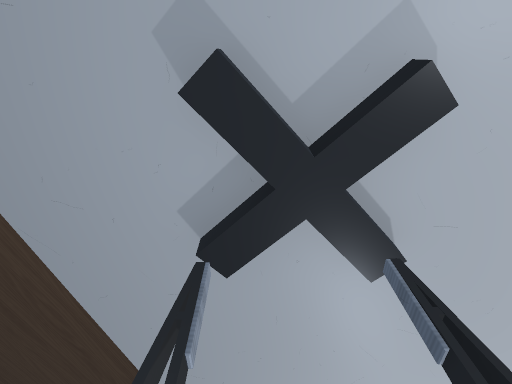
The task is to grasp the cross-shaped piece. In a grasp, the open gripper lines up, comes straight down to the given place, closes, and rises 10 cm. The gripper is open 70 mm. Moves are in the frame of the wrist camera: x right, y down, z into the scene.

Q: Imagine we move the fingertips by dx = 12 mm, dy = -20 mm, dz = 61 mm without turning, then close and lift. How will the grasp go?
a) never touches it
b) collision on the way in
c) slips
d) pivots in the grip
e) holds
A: b

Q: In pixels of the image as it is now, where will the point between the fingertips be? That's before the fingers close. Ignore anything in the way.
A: (301, 207)
